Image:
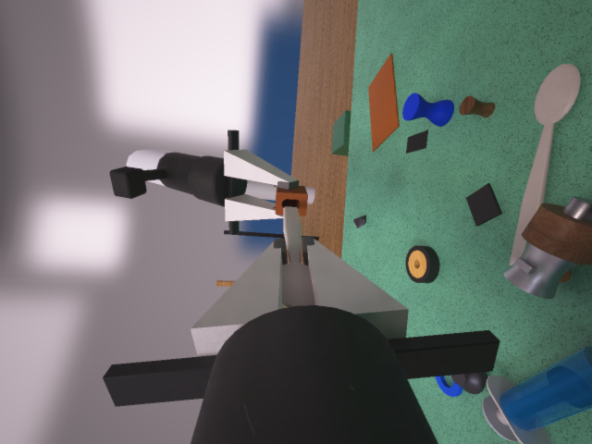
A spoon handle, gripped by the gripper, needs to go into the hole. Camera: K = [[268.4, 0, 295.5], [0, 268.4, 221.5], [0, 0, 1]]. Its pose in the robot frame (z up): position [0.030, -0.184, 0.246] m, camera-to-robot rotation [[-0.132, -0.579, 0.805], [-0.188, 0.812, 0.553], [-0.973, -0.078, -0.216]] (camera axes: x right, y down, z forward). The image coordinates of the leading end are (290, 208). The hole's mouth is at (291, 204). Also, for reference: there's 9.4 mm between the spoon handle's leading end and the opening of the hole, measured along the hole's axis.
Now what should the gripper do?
It's lined up and straight, so guide it straight in.

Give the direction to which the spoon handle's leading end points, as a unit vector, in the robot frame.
[0.96, 0.25, -0.13]

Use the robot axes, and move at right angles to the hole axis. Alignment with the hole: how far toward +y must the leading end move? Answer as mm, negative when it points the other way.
-1.5

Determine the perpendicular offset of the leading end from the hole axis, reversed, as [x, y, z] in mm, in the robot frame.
[0.3, -1.5, -0.9]

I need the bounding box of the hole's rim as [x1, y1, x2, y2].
[281, 199, 300, 209]

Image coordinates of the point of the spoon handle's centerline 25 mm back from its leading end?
(291, 216)

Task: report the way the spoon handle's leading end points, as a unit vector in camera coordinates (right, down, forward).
[-0.04, -0.34, 0.94]

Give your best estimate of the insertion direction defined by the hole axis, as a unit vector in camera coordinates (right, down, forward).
[-0.04, -0.35, 0.94]

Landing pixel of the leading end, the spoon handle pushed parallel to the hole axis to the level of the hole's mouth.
(290, 205)
